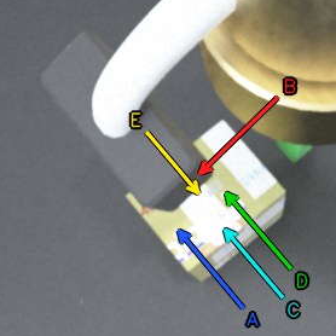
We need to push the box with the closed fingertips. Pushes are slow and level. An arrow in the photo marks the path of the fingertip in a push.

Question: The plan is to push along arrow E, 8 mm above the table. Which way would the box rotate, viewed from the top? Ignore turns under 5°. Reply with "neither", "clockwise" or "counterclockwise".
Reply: neither
